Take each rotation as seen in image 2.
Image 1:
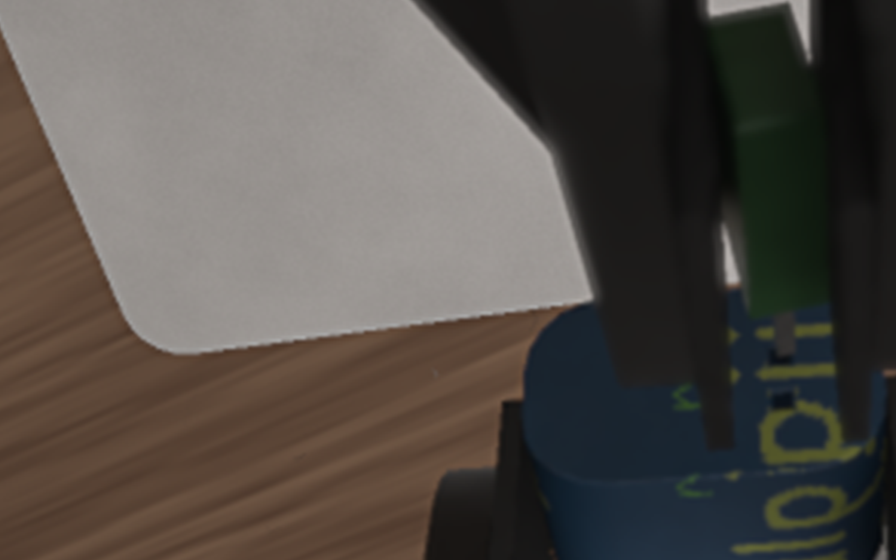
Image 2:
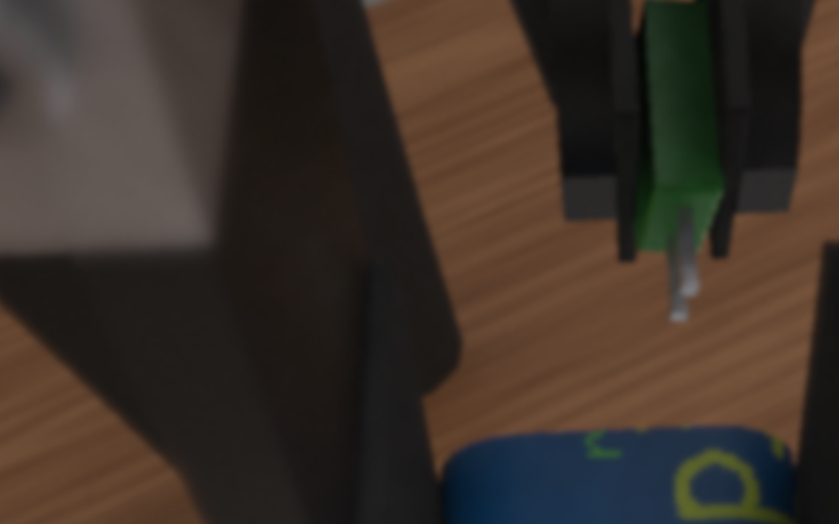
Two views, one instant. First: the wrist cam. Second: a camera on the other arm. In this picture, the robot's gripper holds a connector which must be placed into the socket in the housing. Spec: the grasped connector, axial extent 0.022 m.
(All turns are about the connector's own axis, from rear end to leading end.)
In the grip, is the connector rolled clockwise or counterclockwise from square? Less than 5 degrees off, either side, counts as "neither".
clockwise
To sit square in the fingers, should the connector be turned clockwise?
no
